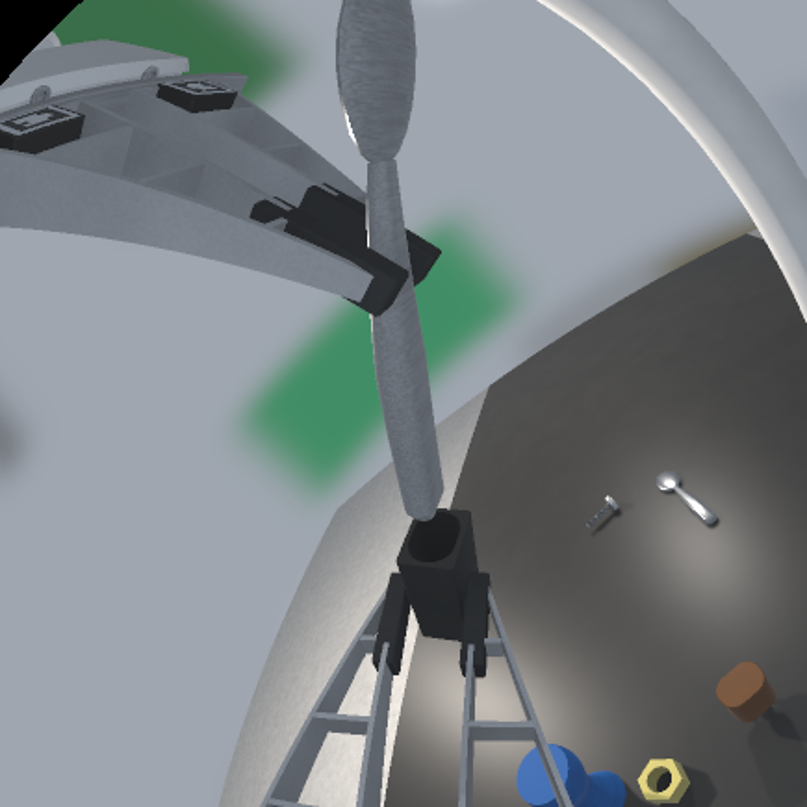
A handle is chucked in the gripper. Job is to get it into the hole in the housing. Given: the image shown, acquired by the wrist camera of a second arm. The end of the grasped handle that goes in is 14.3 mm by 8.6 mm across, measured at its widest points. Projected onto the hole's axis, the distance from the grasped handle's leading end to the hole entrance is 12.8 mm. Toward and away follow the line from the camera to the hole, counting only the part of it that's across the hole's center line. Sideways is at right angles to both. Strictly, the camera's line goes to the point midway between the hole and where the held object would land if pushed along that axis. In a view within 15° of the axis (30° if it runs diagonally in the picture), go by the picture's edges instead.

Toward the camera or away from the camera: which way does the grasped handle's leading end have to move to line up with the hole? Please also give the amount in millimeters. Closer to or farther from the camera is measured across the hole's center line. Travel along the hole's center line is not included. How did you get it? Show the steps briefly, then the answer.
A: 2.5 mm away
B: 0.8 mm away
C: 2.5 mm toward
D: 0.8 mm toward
Leading end at [427, 509], hole at [434, 535]
Gap along the axis ≈ 12.8 mm
Pushed straight in, it lands at [434, 542]
Its miss has a component of 6.4 px toward the camera
Scale that way ≈ 2.55 px/mm
Offset = 6.4 / 2.55 = 2.5 mm
So: A
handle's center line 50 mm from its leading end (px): [396, 326]
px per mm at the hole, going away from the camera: 2.5
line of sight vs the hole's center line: 44°
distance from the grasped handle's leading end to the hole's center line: 2.6 mm
